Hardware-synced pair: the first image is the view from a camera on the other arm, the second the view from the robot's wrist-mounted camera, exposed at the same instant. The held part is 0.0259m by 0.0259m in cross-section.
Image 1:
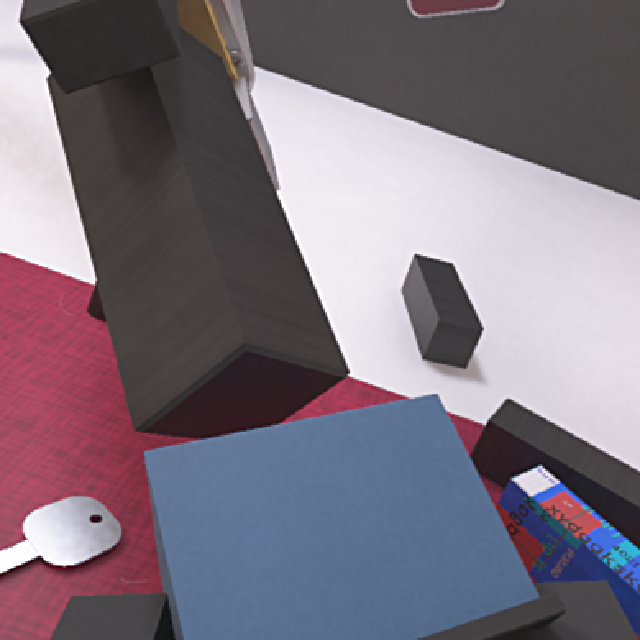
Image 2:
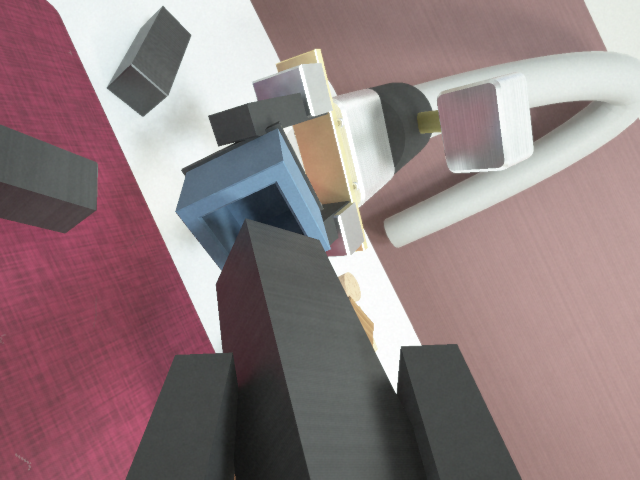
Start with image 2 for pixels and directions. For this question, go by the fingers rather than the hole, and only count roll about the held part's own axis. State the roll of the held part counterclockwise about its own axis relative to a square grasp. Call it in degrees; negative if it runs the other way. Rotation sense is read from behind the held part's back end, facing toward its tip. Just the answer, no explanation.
-29

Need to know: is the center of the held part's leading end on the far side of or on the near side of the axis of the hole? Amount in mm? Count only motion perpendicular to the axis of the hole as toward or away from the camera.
Far side, 1.0 mm

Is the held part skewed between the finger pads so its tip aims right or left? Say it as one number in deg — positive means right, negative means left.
-14

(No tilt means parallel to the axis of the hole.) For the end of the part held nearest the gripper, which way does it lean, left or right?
right

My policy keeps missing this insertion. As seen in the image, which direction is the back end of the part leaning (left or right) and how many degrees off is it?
Right, 7 degrees

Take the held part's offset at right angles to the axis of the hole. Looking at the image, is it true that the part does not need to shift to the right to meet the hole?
Yes

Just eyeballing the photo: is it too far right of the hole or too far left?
It's too far right.

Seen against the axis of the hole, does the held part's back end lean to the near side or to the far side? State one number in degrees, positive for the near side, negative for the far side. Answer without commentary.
1

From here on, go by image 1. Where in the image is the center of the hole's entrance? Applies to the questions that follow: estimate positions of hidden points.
(286, 489)

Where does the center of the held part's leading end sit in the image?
(248, 404)

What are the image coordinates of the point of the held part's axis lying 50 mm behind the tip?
(174, 182)

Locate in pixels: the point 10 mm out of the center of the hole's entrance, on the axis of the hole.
(268, 437)

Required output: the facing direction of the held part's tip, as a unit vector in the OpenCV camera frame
[0.35, 0.85, -0.39]

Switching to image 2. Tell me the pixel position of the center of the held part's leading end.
(267, 260)

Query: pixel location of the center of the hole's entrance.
(257, 232)

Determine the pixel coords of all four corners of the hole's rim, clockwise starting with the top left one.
(201, 218), (275, 184), (309, 244), (242, 274)

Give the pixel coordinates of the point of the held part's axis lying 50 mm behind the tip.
(303, 385)

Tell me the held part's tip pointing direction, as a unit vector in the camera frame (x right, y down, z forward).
[-0.27, -0.54, 0.80]

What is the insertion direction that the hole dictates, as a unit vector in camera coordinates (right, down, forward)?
[-0.14, -0.56, 0.81]

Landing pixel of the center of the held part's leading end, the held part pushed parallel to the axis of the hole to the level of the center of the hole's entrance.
(265, 234)

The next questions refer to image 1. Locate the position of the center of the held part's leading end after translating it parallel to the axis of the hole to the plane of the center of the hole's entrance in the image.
(274, 486)
